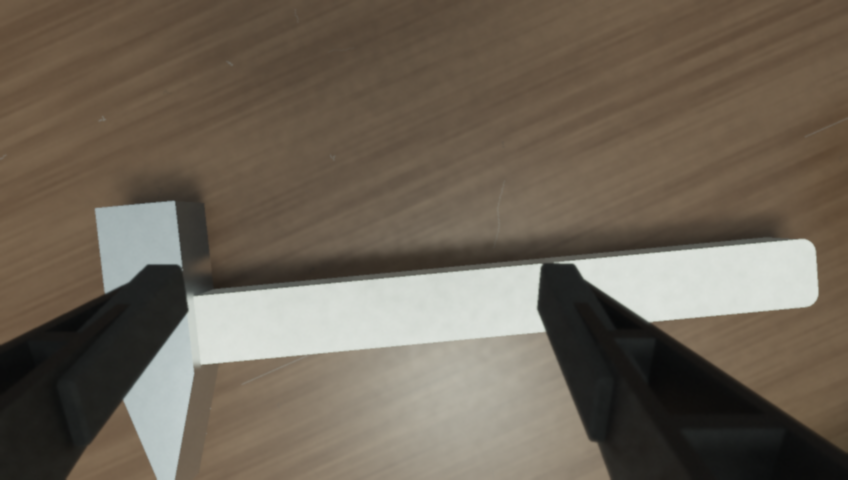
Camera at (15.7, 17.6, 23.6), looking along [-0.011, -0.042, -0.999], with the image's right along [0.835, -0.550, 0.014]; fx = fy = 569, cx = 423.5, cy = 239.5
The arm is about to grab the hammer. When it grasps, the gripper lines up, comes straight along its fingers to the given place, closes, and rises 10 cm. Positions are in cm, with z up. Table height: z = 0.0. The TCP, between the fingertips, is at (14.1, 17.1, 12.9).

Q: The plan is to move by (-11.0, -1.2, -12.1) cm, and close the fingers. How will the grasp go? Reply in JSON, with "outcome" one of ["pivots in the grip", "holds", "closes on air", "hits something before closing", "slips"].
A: {"outcome": "pivots in the grip"}

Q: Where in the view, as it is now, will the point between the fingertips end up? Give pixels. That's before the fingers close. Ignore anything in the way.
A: (180, 425)

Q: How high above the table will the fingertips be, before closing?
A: 0.8 cm
